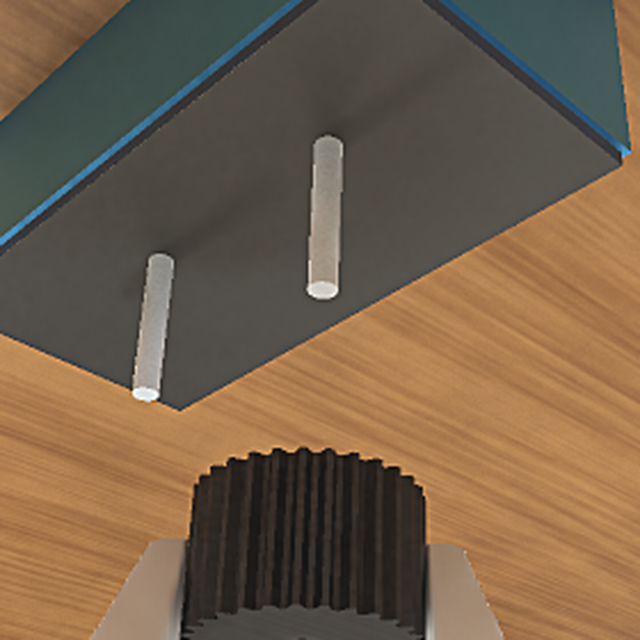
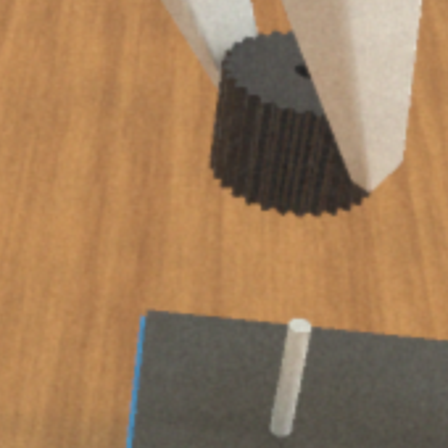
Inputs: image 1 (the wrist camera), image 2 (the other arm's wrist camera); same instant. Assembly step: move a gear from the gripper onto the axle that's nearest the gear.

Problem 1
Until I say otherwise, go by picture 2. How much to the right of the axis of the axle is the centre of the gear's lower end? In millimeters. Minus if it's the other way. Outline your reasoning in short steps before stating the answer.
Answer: Leading end at (291, 171), axle at (300, 325)
Gap along the axis ≈ 44.5 mm
Pushed straight on, it lands at (262, 345)
Its miss has a component of 33.8 px to the left
Scale that way ≈ 4.46 px/mm
Offset = 33.8 / 4.46 = 7.6 mm
=> -7.6
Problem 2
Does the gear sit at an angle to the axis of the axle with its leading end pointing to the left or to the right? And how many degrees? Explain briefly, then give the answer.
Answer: Leading end at (291, 171)
20 mm back along its center line: (307, 78)
If it were straight, that would be at (307, 79)
The difference has a component of 0.8 px to the right
At about 5.3 px/mm, that's 0.8 / 5.3 = 0.2 mm
Its back end leans asin(0.2 / 20) = 1° that way, so its leading end points to the left
=> 1 degree left
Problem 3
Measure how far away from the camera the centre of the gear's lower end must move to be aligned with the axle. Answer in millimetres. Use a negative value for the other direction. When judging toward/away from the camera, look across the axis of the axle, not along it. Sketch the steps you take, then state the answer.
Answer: Picture 2: leading end at (291, 171), axle at (300, 325)
Picture 1: leading end at (309, 498), axle at (322, 290)
Let g be the gap along the axis, d the offset away from picture 2's camera, and s the offset to the right in picture 2
s ≈ -7.6 mm
In picture 2 it looks 29.7 mm out along the axis: 0.8 g + 0.6 d + 0.01 s = 29.7
In picture 1 it looks -0.6 mm across the axis (right is positive): 0.67 d - 0.74 s = -0.6
Solving: g = 44.2 mm, d = -9.3 mm
=> 9.3
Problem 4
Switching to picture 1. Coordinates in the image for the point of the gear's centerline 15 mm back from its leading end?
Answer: (305, 599)
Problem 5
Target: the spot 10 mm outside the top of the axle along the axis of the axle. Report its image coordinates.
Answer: (320, 340)
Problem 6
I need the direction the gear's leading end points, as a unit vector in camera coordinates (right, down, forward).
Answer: [0.00, -0.88, 0.48]
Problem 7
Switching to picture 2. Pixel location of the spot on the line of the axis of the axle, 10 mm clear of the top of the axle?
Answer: (306, 289)
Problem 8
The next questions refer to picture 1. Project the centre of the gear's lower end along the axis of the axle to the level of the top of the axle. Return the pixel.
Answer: (320, 247)
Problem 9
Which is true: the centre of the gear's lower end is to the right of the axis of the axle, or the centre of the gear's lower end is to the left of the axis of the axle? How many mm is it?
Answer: 0.7 mm left
